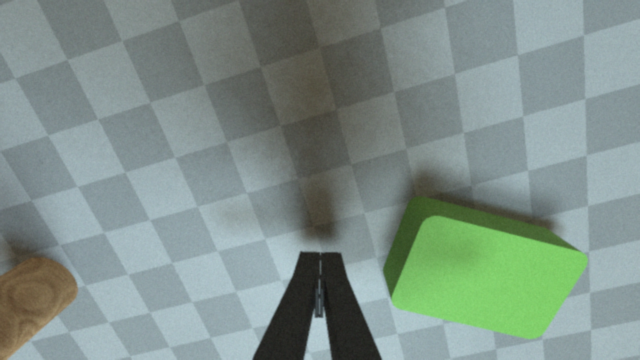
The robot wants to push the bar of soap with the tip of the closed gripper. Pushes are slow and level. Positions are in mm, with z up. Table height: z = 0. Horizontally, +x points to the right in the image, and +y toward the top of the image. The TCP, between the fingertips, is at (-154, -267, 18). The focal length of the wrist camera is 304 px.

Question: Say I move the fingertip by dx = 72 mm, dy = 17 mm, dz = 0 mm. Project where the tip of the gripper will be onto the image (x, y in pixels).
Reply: (456, 239)

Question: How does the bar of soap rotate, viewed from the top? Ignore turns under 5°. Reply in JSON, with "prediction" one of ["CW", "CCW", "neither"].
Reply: {"prediction": "CW"}
